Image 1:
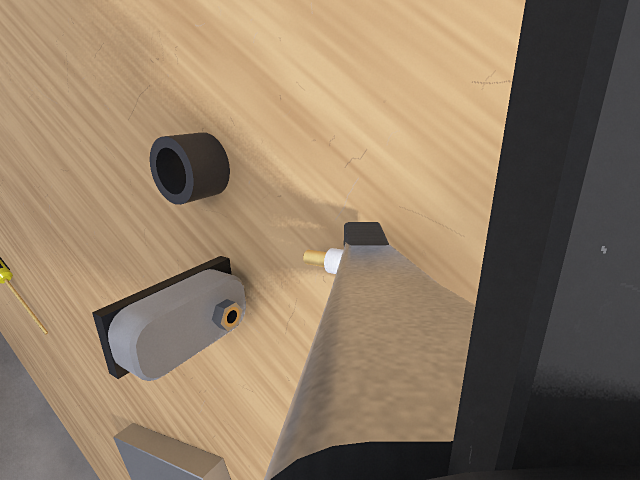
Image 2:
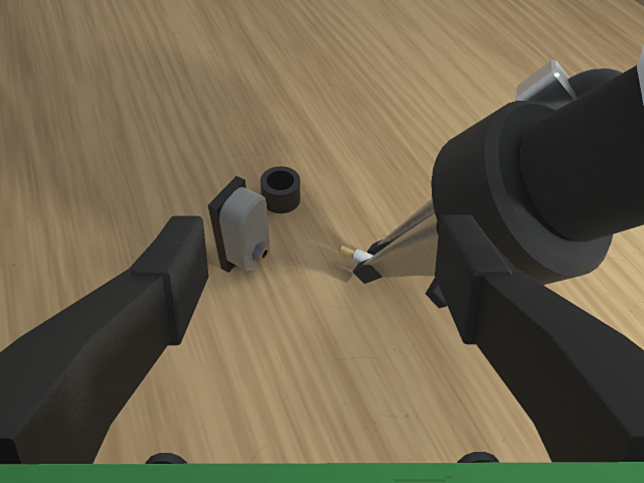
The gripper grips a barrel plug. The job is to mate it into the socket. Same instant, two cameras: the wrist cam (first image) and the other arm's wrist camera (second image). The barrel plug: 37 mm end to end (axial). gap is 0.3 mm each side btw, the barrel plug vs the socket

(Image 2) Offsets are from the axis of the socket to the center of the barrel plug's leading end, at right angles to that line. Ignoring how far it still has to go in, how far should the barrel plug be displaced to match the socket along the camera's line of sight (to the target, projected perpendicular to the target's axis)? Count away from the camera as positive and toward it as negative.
-24.3 mm

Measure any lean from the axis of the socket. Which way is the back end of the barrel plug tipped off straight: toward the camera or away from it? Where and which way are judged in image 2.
The back end is tipped away from the camera.

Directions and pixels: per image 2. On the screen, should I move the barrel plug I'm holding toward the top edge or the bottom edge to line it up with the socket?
bottom

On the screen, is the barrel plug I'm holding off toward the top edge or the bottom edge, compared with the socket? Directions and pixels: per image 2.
top
